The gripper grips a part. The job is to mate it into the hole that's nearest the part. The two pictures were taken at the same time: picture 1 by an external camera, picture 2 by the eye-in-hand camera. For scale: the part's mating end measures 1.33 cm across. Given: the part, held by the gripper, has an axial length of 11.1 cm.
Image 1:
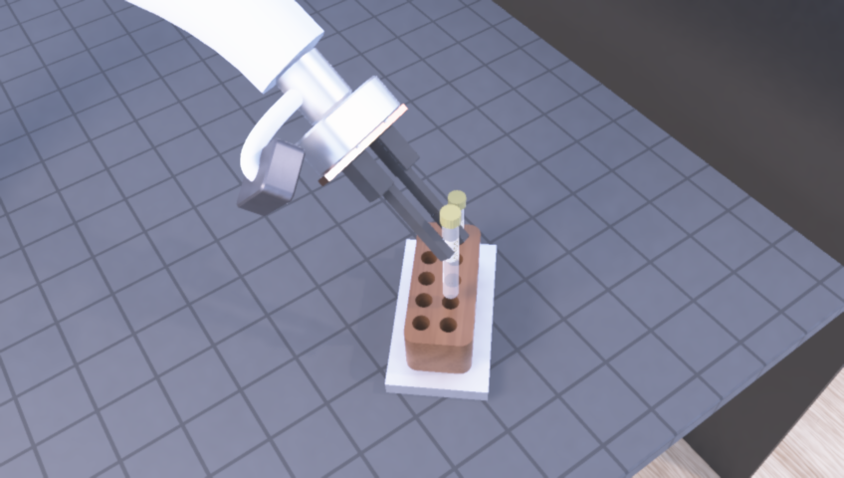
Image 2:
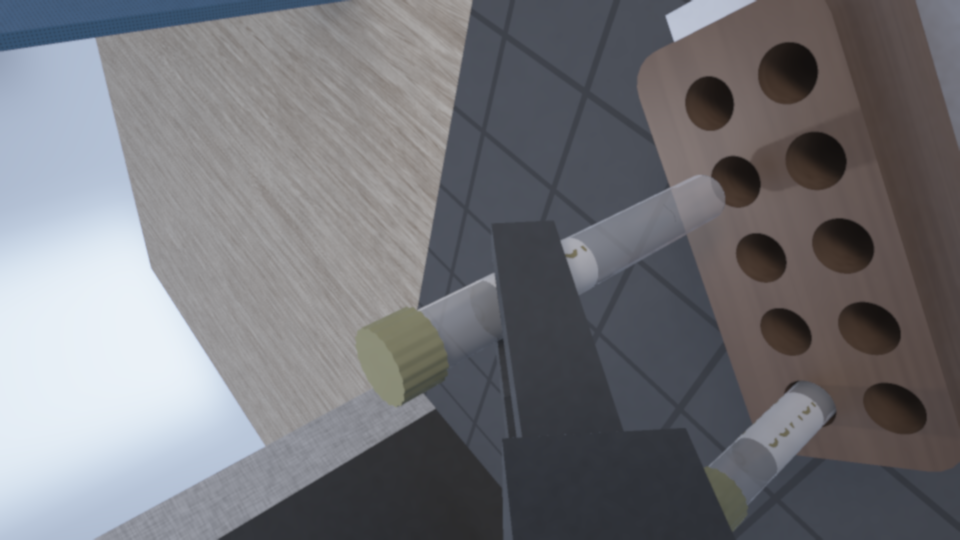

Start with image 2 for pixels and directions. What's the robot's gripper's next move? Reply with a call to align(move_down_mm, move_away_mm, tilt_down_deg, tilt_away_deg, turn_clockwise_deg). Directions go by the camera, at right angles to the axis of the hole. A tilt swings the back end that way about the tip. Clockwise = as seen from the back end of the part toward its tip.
align(0.3, -0.3, 0, 0, 0)
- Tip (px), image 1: (450, 292)
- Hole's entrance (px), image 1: (450, 302)
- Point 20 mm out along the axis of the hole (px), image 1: (450, 289)
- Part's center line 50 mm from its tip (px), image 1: (450, 259)
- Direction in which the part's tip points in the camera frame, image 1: [0.03, 0.62, 0.78]
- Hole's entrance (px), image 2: (735, 182)
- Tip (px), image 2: (705, 196)
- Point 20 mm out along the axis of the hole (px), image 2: (696, 202)
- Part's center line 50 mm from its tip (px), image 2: (589, 257)
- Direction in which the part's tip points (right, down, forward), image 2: [0.75, -0.36, 0.55]
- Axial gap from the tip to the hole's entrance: 15.0 mm
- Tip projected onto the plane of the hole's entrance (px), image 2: (733, 181)
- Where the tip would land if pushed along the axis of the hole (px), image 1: (450, 302)
